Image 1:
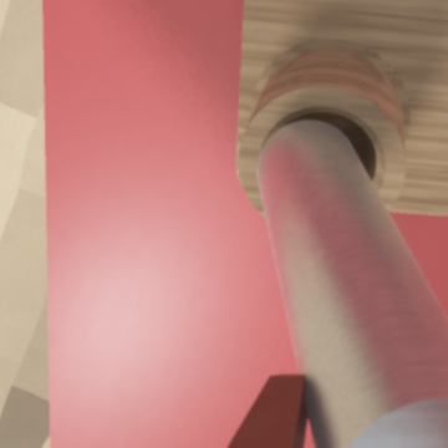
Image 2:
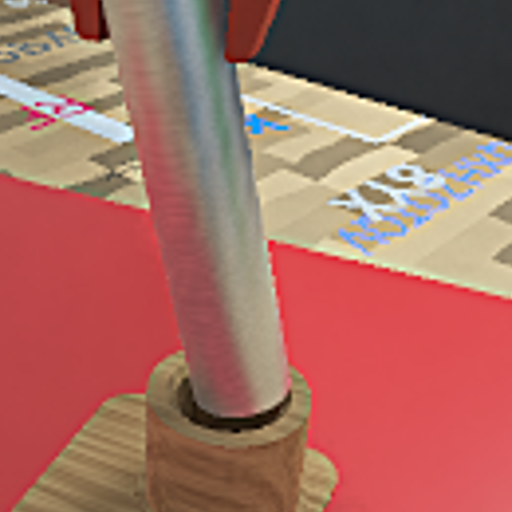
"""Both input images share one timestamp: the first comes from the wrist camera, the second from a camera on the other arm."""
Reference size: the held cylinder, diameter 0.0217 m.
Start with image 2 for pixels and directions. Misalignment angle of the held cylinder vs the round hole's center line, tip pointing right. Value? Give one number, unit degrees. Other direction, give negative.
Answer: 13
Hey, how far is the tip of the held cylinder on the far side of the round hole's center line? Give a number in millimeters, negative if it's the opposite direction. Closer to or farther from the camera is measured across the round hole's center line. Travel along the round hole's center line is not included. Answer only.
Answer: -2
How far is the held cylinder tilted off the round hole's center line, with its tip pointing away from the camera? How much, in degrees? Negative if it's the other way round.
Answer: -1
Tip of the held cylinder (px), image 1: (306, 167)
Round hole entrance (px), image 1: (322, 165)
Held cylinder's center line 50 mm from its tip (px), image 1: (350, 282)
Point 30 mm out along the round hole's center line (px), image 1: (311, 232)
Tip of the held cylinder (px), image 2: (241, 386)
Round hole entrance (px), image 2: (228, 391)
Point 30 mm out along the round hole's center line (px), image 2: (236, 278)
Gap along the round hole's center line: 3 mm
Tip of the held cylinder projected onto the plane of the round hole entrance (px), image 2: (240, 397)
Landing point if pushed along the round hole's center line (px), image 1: (307, 161)
